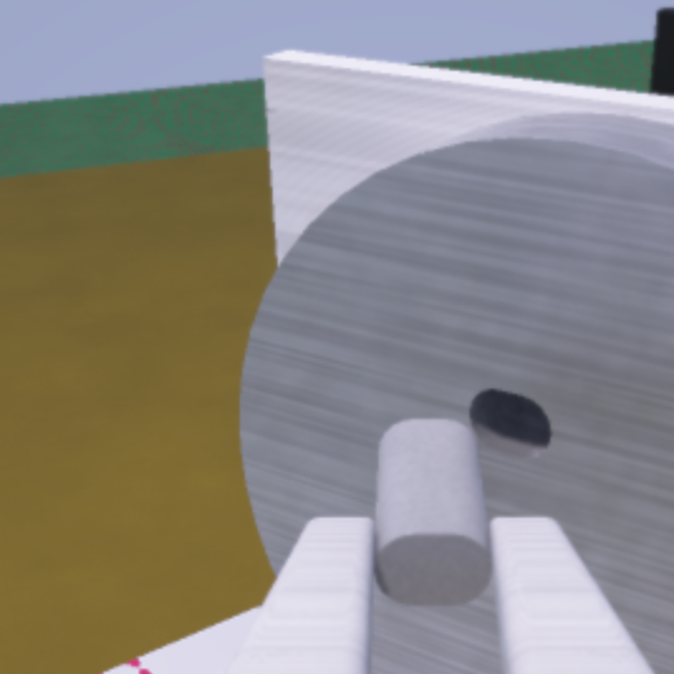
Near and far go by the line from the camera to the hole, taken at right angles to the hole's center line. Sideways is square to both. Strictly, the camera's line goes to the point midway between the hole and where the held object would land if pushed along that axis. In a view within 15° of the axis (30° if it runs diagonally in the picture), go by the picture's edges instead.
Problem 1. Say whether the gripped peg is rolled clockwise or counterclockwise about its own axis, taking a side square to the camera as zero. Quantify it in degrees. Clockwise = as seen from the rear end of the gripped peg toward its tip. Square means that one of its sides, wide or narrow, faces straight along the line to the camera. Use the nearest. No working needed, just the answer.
Clockwise, 3°
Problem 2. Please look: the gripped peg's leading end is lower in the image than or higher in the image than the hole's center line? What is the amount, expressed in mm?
Higher, 3.6 mm
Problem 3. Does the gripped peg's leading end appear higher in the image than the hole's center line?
Yes
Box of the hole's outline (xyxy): [470, 389, 550, 457]
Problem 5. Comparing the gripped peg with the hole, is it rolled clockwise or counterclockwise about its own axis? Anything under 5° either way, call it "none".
none
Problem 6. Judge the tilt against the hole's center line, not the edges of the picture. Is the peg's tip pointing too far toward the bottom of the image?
No
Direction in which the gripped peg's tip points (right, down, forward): [0.00, -0.52, 0.85]
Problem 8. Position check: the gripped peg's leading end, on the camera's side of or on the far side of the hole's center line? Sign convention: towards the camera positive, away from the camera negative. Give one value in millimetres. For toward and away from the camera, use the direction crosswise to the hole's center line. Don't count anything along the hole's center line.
3.4
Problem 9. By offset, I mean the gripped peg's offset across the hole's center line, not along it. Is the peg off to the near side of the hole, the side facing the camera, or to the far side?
near
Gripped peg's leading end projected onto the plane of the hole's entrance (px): (509, 389)
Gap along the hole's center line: 20.4 mm
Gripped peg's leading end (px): (428, 451)
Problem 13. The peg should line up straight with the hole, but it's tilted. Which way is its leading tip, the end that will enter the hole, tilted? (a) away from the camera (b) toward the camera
a
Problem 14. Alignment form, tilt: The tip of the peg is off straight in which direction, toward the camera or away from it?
The tip is off straight by 26° away from the camera.
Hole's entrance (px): (509, 423)
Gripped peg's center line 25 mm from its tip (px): (432, 557)
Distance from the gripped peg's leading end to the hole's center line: 5.0 mm
